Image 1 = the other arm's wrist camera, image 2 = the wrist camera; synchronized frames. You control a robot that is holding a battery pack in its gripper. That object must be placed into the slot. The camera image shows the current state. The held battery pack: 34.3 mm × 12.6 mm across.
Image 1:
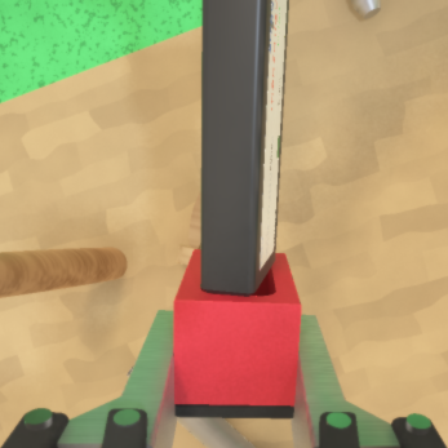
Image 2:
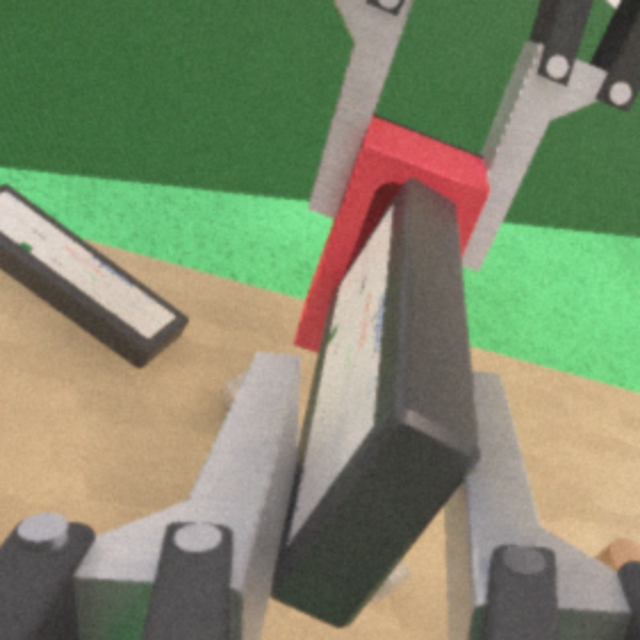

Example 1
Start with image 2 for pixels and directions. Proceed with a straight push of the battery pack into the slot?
Not yet. Twist the battery pack 12° counterclockwise, as seen from its rear end. Move the battery pack 4.5 mm away from the camera. Then push it straight in.
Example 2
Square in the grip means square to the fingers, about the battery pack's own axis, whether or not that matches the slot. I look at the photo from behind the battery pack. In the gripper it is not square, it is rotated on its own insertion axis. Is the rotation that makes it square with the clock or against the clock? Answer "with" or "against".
against
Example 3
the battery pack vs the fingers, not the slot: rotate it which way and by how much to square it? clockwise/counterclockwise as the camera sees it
counterclockwise, 27°
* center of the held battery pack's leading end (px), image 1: (241, 276)
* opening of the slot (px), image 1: (239, 272)
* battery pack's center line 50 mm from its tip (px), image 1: (248, 58)
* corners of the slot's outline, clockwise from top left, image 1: (209, 253), (269, 256), (277, 296), (199, 293)
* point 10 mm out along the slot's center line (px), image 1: (240, 234)
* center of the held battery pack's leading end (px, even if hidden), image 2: (392, 253)
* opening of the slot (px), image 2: (387, 271)
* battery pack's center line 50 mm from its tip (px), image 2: (383, 357)
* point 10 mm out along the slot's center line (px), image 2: (386, 289)
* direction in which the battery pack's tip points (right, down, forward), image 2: [-0.04, -0.47, 0.88]
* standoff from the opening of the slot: 0.1 mm
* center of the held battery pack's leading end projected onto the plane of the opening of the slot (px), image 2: (392, 252)
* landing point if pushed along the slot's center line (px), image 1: (241, 277)
